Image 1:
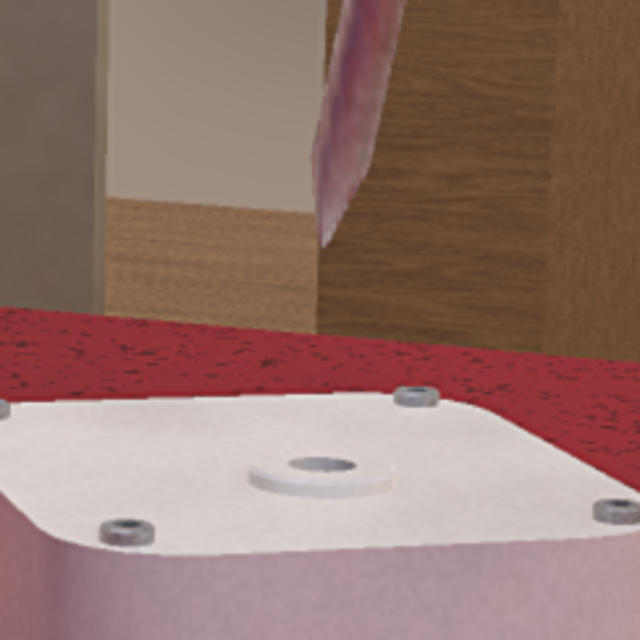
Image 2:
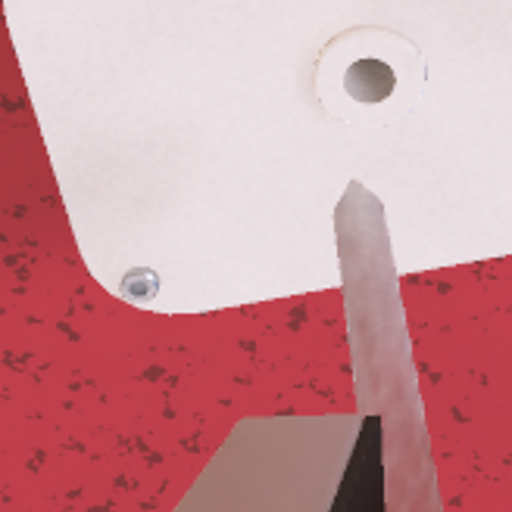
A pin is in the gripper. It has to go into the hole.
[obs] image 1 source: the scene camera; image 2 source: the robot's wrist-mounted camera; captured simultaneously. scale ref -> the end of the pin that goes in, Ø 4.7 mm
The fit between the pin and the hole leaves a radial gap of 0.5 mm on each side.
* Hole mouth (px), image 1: [321, 464]
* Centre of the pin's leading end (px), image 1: [322, 244]
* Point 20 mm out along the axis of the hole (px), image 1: [330, 222]
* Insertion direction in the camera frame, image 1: [-0.04, 0.97, 0.26]
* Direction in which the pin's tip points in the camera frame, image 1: [-0.22, 0.90, 0.38]
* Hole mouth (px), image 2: [369, 81]
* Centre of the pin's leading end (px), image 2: [353, 181]
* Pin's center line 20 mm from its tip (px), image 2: [369, 282]
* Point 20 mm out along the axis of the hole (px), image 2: [351, 187]
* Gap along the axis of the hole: 18.2 mm
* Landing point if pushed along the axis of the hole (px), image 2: [369, 85]
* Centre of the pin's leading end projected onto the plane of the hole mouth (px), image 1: [314, 464]

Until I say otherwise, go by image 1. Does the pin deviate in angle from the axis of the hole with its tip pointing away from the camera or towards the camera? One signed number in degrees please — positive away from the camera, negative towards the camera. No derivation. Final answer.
8

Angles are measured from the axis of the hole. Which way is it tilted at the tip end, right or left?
left

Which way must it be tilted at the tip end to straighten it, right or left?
right

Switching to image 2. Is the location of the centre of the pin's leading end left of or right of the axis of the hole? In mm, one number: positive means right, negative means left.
0.1
